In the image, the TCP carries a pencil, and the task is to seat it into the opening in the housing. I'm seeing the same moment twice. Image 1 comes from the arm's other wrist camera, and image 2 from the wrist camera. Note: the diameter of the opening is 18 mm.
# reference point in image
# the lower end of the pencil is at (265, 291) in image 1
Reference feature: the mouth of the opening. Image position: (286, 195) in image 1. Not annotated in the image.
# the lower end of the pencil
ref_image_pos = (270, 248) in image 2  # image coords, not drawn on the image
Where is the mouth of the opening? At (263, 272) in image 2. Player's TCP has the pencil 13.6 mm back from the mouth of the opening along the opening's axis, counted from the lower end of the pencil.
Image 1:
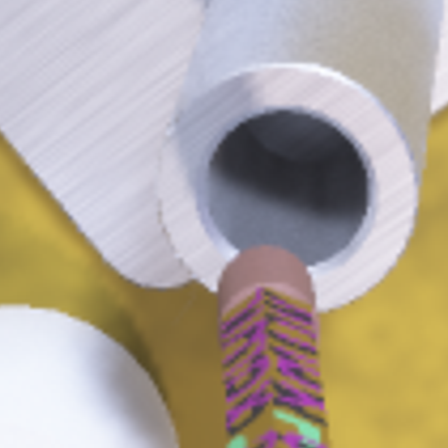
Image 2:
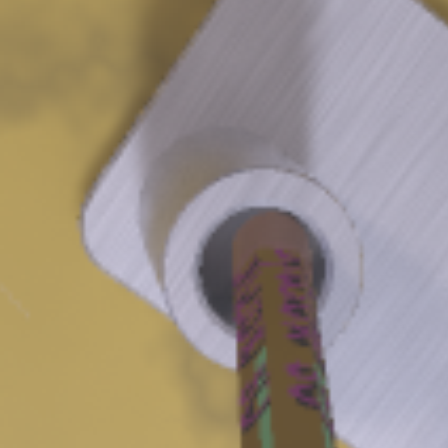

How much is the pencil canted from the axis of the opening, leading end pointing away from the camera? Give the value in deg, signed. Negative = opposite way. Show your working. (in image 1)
Leading end at (265, 291)
30 mm back along its center line: (274, 384)
If it were straight, that would be at (235, 421)
The difference has a component of 42.5 px nearer to the camera
At about 9.38 px/mm, that's 42.5 / 9.38 = 4.5 mm
Its back end leans asin(4.5 / 30) = 9° that way, so its leading end points further from the camera
Final answer: 9

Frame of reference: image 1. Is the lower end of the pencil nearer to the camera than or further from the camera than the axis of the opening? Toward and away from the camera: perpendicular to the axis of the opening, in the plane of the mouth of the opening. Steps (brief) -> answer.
Leading end at (265, 291), opening at (286, 195)
Gap along the axis ≈ 13.6 mm
Pushed straight in, it lands at (277, 239)
Its miss has a component of 45.5 px further from the camera
Scale that way ≈ 8.7 px/mm
Offset = 45.5 / 8.7 = 5.2 mm
Final answer: Further
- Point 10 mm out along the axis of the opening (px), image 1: (277, 232)
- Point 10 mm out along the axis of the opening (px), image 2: (271, 283)
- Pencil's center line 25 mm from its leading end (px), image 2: (276, 308)
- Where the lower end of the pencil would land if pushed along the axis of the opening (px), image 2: (259, 234)

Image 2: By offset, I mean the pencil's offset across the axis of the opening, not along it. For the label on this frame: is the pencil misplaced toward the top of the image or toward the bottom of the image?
Top

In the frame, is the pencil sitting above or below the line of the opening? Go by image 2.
Above
